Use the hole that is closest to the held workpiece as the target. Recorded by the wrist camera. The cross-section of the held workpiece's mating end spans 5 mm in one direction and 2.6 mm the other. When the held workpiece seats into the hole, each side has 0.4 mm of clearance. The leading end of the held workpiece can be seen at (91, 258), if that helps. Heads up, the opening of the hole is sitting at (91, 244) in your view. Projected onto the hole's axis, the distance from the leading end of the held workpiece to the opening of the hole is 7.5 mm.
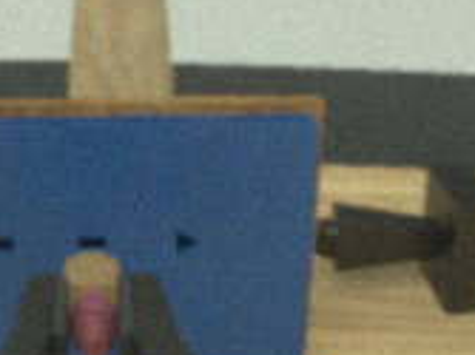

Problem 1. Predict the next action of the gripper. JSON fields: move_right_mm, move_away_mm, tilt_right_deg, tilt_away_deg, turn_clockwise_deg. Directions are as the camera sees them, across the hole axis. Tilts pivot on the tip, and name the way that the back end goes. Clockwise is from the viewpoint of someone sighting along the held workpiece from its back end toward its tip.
{"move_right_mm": 0.1, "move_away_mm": 0.0, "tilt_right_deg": 0, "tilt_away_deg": 0, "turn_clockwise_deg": 0}

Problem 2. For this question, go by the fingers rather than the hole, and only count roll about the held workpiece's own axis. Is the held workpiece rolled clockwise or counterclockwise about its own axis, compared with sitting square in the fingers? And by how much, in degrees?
Unclear from this view: somewhere between 11 degrees clockwise and 18 degrees counterclockwise. I'd look again from closer, or from another side.
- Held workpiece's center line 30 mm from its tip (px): (93, 326)
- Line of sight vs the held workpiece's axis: 23 degrees
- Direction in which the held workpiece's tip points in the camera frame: [0.02, -0.29, 0.96]
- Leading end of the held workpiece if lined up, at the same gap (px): (92, 258)
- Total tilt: 0 degrees
